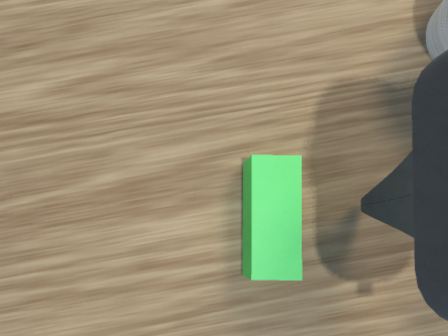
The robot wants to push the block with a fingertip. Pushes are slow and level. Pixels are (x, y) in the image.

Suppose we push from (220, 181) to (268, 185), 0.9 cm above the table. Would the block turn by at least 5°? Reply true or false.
true
